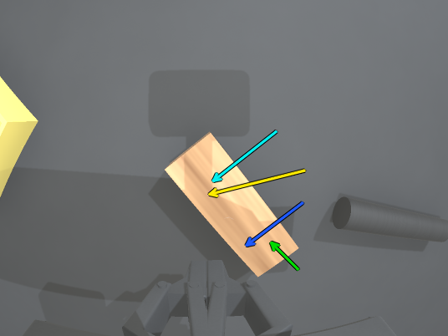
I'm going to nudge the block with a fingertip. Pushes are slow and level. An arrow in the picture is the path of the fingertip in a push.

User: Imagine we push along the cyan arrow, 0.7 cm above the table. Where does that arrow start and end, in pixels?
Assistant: From (276, 131) to (213, 180)

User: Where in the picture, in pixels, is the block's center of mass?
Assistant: (235, 206)

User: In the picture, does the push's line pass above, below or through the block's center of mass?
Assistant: Above it

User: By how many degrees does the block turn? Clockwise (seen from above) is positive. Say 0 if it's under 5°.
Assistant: -38
